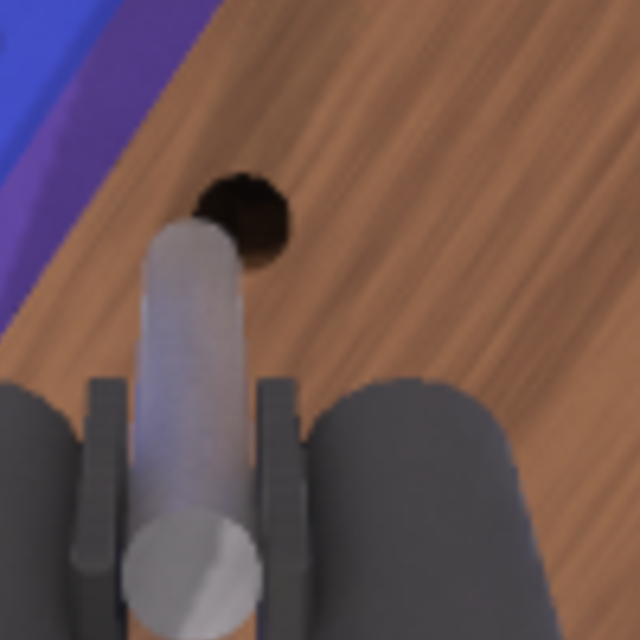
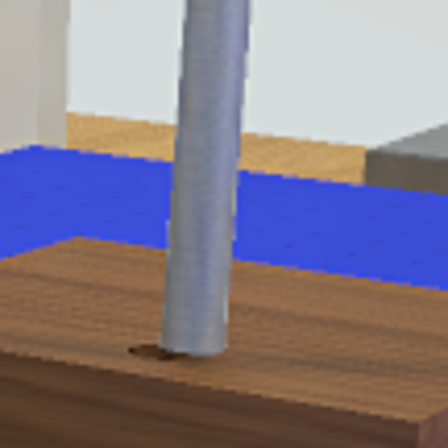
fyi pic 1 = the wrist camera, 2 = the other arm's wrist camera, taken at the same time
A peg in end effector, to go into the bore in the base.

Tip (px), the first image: (191, 264)
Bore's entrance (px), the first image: (242, 223)
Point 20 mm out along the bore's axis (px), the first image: (226, 274)
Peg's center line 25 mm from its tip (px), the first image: (191, 352)
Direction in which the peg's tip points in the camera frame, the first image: [0.00, -0.19, 0.98]
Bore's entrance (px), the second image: (162, 351)
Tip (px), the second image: (192, 348)
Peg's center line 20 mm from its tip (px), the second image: (205, 171)
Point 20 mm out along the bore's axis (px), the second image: (168, 178)
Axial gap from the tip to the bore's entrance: 1.4 mm
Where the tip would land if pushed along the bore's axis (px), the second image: (191, 360)
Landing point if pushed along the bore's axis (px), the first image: (193, 261)
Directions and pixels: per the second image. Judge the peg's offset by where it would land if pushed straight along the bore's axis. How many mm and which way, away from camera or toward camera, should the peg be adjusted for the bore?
3.6 mm away from the camera.
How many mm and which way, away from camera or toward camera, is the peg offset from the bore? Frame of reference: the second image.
3.6 mm toward the camera.
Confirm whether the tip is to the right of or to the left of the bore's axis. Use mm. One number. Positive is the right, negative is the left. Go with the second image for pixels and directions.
3.4
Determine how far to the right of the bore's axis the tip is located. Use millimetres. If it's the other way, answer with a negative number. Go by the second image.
3.4
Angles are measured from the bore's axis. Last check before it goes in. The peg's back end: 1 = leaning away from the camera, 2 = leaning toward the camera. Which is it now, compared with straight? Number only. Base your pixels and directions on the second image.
1
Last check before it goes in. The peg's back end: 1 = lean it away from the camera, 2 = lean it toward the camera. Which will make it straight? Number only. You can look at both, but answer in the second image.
2
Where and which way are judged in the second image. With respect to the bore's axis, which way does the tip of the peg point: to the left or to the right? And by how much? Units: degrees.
2° left
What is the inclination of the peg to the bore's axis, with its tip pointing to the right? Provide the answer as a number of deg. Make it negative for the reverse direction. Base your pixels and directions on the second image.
-2
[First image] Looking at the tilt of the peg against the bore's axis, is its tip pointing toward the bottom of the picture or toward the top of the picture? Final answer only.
Up
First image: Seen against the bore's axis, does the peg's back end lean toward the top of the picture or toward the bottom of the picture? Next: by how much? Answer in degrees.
2° down
